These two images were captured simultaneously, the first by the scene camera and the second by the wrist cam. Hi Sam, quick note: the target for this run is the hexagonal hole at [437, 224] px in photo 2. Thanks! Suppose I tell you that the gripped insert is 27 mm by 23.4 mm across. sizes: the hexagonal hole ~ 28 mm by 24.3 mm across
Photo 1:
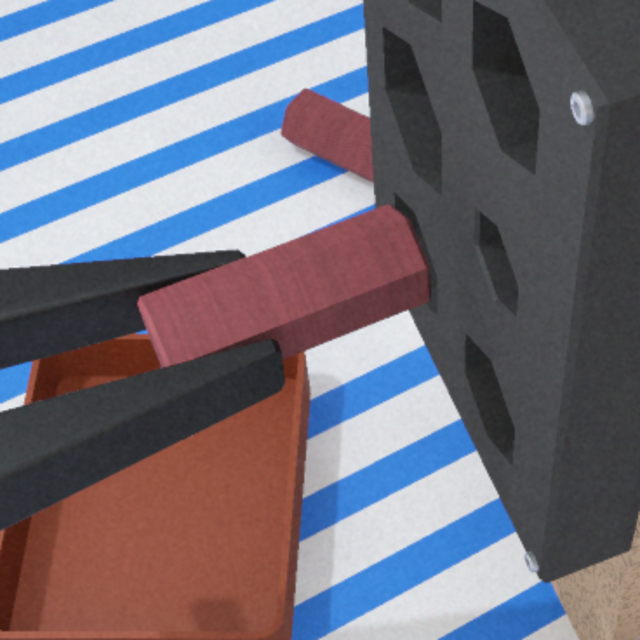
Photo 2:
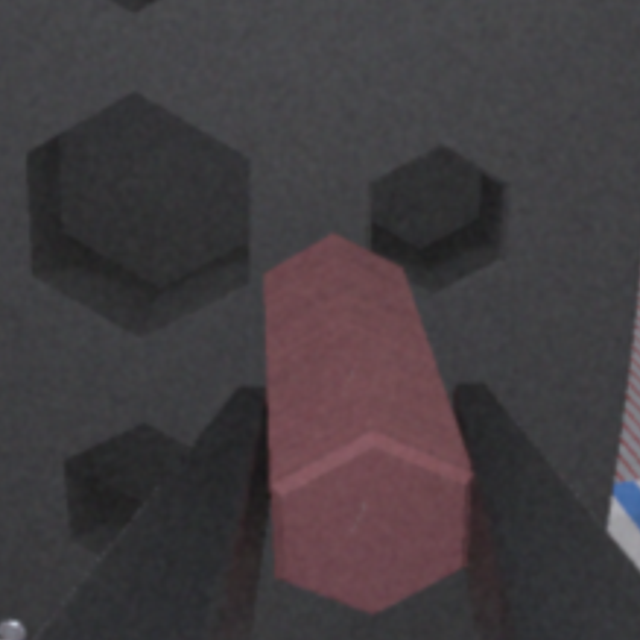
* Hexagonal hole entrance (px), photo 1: (495, 265)
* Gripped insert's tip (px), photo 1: (413, 251)
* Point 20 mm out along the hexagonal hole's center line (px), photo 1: (419, 290)
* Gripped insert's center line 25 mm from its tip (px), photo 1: (321, 286)
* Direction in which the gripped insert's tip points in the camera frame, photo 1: [0.89, -0.37, 0.27]
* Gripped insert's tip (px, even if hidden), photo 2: (333, 304)
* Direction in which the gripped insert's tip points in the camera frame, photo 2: [-0.05, -0.20, 0.98]
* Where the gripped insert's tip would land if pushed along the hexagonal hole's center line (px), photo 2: (332, 276)
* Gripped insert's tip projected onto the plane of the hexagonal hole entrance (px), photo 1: (464, 234)
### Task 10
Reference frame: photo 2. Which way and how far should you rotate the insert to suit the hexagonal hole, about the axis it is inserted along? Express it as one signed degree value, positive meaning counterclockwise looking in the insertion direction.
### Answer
-2°
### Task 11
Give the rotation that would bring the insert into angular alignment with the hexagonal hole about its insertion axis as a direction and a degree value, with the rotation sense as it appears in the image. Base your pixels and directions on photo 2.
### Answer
clockwise 2 deg
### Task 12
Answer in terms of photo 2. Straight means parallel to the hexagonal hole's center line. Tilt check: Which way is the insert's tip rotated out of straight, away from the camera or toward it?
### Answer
The tip is rotated 2° toward the camera.
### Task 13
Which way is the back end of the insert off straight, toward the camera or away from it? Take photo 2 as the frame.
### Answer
Away from the camera, by 2°.
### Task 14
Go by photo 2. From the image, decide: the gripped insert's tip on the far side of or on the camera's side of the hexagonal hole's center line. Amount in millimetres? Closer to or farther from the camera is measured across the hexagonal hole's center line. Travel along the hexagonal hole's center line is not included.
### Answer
6 mm to the far side
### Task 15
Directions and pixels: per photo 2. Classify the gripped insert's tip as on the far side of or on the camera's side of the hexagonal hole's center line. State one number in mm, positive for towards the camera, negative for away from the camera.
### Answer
-6
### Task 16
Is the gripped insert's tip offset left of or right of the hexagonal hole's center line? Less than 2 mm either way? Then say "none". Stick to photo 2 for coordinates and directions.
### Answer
Left
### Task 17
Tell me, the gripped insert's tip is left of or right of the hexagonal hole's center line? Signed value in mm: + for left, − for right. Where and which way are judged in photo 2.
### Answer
21
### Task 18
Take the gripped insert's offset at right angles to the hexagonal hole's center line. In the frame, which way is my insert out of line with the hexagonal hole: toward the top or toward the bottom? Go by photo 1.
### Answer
top
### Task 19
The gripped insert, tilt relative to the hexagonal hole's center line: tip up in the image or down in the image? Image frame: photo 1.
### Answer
Up
